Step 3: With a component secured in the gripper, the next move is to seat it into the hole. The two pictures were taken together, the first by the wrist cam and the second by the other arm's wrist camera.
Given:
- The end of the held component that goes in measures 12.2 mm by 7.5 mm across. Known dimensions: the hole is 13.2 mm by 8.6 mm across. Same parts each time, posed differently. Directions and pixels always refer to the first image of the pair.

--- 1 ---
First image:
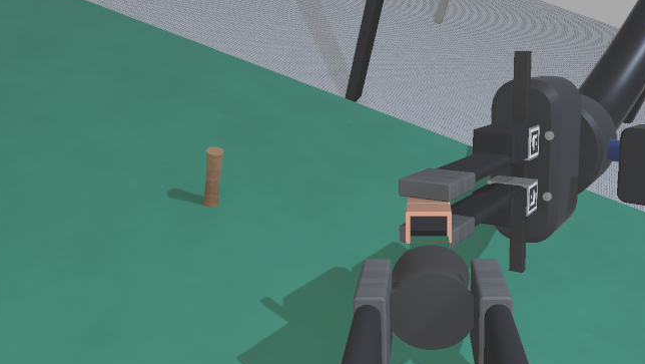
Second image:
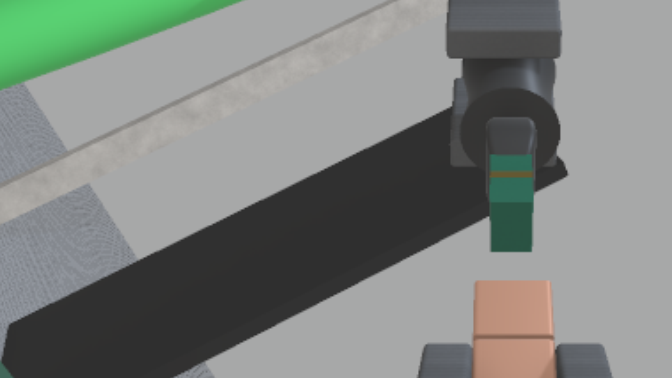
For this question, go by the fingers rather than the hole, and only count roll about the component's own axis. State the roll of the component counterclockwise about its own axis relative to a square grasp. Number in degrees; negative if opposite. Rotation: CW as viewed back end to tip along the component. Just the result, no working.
0
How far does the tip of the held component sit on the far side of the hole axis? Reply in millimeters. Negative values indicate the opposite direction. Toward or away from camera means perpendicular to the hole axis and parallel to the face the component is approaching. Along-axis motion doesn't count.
0.0
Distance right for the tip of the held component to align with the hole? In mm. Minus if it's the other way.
0.0
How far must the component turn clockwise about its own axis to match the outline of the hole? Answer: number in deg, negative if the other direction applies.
0

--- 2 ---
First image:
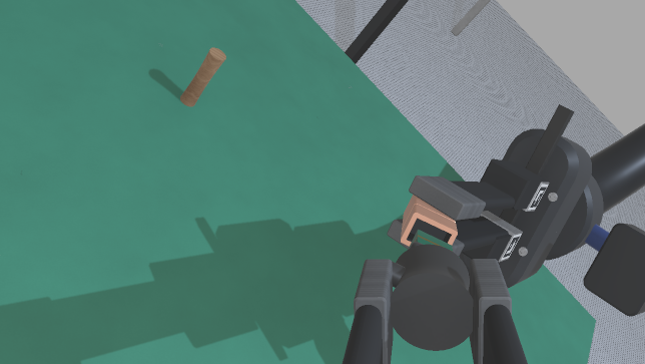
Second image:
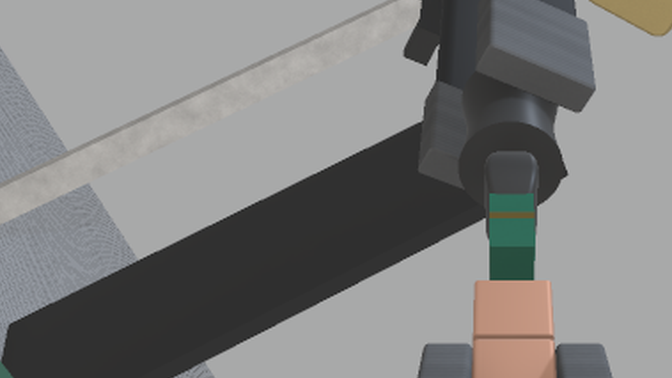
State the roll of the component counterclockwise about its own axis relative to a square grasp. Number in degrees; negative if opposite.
-27
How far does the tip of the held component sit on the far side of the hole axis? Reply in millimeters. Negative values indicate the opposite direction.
0.0
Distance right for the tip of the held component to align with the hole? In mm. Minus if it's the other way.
-0.1
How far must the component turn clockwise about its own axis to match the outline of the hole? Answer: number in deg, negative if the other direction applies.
0

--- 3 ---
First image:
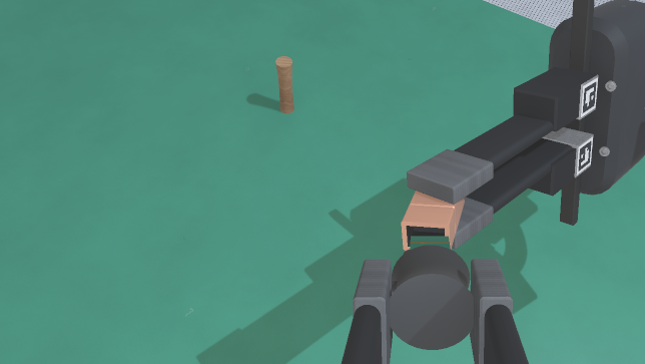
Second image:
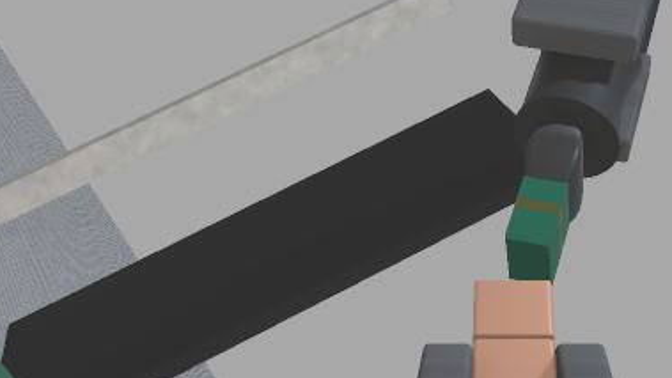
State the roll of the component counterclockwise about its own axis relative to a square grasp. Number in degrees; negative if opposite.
-1
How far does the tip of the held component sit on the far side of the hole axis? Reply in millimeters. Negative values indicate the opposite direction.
-3.6
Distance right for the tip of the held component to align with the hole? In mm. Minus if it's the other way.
-2.2
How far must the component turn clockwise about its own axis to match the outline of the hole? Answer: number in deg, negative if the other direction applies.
-2

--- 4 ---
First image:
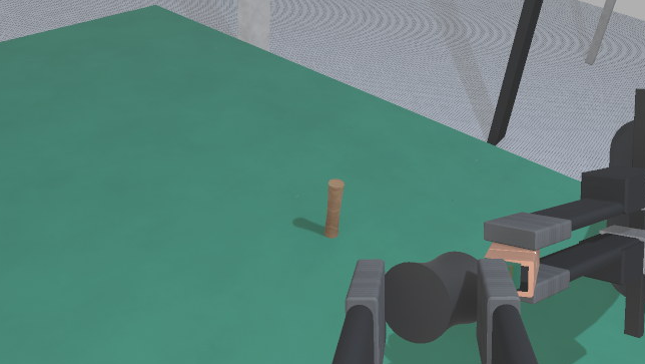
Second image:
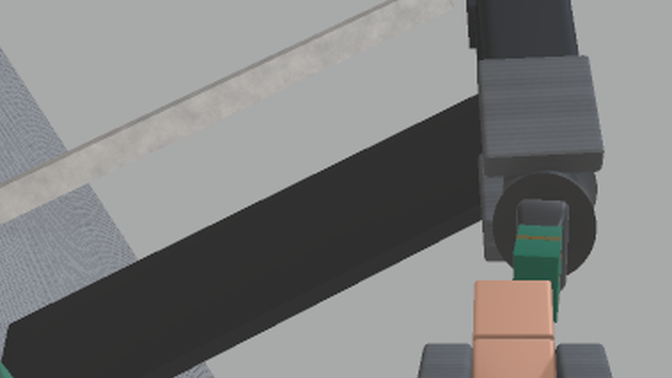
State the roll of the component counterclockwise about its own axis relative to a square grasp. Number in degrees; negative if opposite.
-3
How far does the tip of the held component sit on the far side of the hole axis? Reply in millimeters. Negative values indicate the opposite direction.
-3.4
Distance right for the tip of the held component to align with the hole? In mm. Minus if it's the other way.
+1.8
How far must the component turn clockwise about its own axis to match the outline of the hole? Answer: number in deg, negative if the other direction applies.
0
